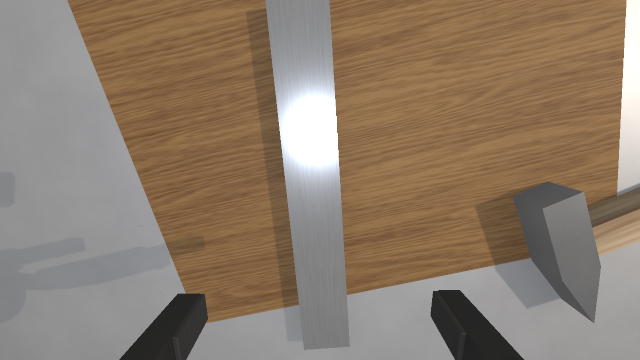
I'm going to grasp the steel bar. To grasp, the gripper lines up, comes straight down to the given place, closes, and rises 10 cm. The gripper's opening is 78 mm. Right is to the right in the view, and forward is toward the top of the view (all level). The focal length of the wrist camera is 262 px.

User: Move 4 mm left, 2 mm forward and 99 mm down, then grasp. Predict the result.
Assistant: The fingers miss it, and close on air.
